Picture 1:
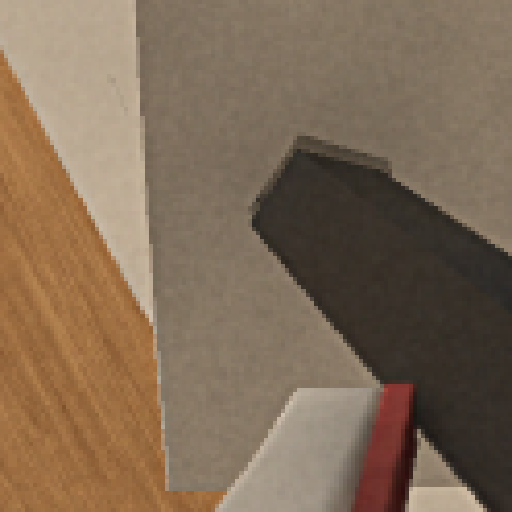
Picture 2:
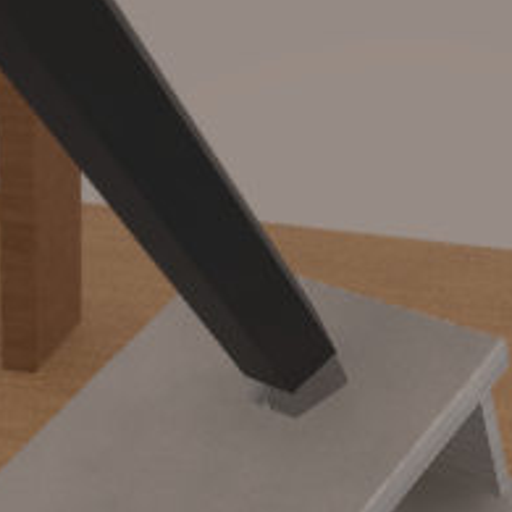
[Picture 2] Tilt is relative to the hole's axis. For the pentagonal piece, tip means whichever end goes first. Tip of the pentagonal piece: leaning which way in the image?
Right
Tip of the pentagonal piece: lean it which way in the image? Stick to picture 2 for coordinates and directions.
Left
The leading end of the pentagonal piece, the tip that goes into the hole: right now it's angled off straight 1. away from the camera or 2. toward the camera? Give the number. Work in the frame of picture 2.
1
